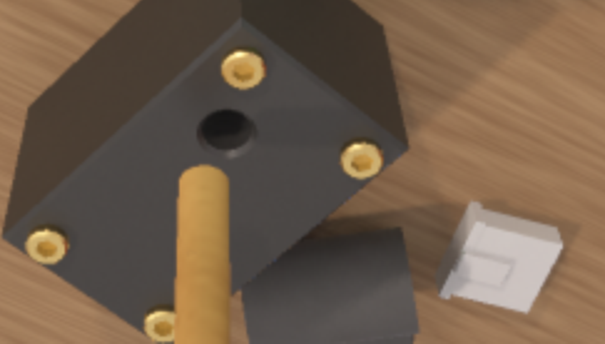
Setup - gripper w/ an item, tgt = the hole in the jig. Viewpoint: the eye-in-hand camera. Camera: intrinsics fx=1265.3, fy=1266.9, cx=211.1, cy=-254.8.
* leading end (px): [203, 178]
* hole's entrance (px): [226, 133]
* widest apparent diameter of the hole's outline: 50 px
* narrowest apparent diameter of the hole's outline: 41 px
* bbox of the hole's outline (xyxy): [201, 113, 252, 153]
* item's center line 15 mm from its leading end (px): [203, 265]
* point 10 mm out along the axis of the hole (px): [227, 178]
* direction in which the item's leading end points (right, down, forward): [0.00, -0.49, 0.87]
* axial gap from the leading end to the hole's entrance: 10.2 mm
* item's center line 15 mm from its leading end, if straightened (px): [203, 255]
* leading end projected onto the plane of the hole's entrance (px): [204, 132]
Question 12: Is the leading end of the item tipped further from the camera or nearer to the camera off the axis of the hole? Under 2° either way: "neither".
nearer
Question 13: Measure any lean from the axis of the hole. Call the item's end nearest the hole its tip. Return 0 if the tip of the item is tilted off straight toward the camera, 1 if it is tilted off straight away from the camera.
0
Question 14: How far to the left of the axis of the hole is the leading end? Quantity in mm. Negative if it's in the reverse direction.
3.5
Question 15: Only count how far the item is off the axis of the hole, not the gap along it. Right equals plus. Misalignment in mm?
-3.5 mm
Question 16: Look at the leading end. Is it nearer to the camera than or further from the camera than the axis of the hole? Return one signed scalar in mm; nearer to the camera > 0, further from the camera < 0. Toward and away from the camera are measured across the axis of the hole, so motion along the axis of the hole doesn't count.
0.2
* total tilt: 7°
